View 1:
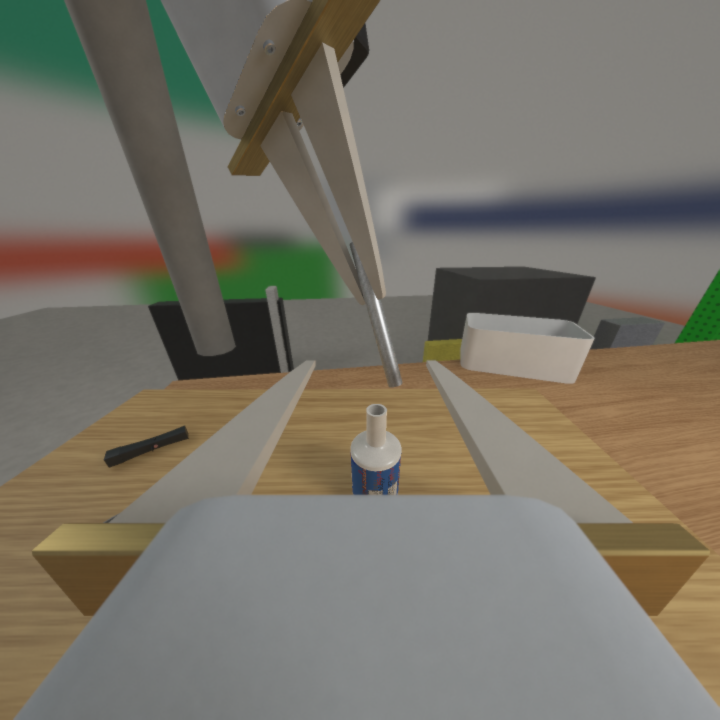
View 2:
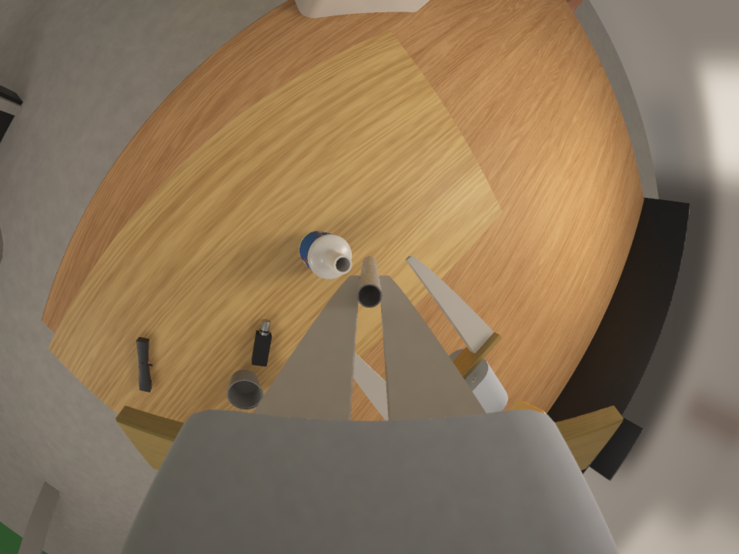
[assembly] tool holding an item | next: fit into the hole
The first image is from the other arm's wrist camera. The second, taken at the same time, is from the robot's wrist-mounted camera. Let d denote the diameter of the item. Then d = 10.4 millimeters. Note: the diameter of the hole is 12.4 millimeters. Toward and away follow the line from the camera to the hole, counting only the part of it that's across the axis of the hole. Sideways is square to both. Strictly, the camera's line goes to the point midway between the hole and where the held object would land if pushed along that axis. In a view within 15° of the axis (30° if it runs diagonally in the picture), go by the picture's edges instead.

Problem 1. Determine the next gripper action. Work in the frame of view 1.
Tilt the item's rear end 17.0° right and 15.9° toward the camera, pivoting on its tip. Shift the item 13 mm left and 3 mm away from the camera. Then push it straight in.
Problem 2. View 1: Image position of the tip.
(395, 384)
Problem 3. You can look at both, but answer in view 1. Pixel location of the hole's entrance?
(376, 409)
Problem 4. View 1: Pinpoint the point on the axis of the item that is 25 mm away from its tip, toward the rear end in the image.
(386, 351)
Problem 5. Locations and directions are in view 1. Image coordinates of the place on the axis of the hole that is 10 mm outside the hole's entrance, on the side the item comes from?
(376, 399)
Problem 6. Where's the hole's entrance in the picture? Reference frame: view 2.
(343, 264)
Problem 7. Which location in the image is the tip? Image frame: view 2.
(369, 263)
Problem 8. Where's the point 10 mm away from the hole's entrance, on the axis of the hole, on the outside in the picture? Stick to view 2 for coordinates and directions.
(346, 267)
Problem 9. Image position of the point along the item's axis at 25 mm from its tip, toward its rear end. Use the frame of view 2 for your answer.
(369, 268)
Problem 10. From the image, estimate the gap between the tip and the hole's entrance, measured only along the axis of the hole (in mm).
26
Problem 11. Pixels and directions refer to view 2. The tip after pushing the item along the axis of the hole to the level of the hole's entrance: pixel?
(357, 257)
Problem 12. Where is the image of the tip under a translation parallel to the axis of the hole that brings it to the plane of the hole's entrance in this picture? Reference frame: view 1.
(393, 413)
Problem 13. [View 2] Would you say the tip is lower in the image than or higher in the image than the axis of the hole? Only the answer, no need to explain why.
Higher
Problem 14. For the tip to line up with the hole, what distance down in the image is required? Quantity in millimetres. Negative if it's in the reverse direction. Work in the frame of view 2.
11
